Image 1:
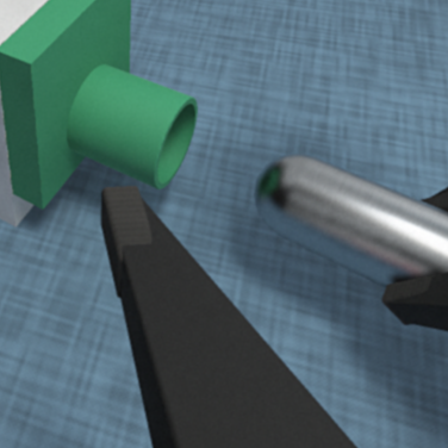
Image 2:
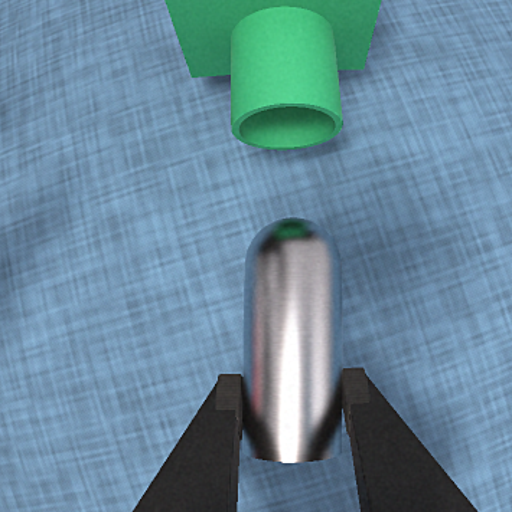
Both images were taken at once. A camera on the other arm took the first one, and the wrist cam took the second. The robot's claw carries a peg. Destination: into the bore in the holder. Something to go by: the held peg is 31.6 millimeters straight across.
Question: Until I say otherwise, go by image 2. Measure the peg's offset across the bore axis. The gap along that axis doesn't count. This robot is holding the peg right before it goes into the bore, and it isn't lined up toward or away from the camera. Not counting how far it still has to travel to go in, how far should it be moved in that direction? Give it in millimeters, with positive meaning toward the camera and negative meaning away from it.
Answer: +1.2 mm
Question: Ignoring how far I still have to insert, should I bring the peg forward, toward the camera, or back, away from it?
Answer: I should bring it forward.
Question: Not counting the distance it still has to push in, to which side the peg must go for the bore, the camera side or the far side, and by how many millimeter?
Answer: To the camera side, 1.2 mm.
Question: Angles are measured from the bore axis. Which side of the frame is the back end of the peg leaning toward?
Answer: Left
